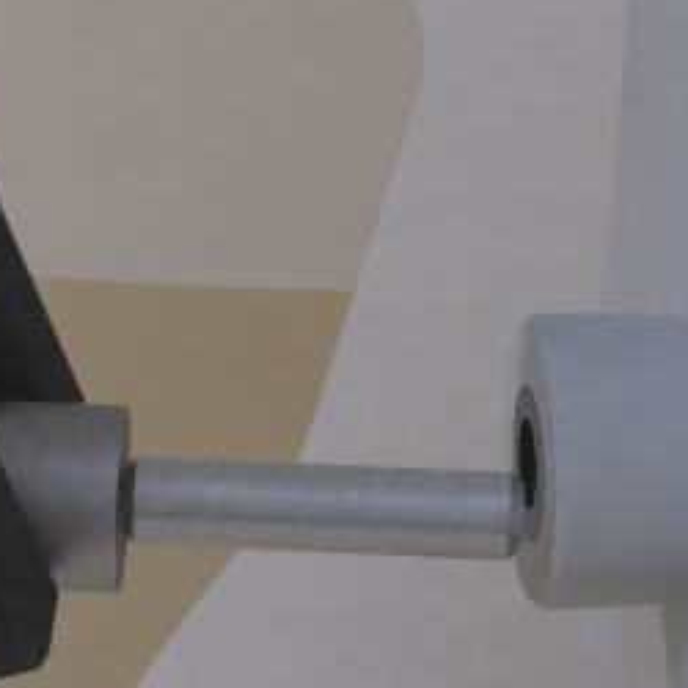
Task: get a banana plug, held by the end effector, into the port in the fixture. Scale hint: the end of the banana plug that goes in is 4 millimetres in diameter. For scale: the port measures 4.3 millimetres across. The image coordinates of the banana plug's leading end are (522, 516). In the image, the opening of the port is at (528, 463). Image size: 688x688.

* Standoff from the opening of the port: 1.5 mm

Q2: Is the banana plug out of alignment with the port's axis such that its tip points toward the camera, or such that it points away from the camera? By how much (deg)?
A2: Toward, 11°

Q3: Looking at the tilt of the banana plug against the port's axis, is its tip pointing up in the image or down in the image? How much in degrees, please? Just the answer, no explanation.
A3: Down, 5°
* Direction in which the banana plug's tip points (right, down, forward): [0.99, 0.05, -0.11]
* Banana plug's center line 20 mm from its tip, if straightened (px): (80, 538)
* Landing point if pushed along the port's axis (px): (555, 515)
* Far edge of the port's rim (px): (520, 463)

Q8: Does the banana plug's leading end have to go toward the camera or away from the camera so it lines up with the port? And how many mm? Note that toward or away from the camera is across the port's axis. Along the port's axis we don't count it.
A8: Away, 5.9 mm

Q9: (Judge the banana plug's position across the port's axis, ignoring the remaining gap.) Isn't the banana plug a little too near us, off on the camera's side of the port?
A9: Yes
